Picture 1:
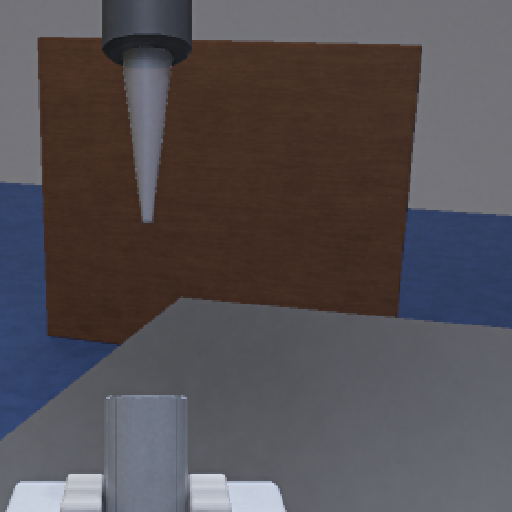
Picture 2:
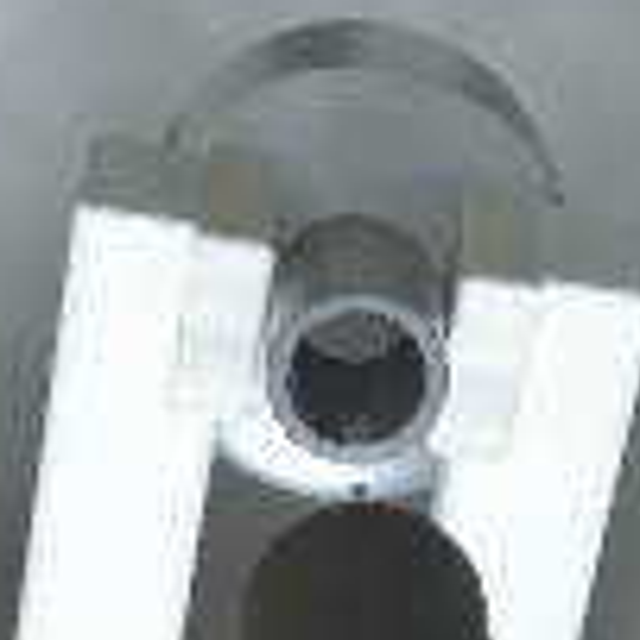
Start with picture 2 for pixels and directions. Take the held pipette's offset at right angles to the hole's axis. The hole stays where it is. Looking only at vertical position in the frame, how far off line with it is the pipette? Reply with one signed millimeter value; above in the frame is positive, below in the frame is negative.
-0.9 mm
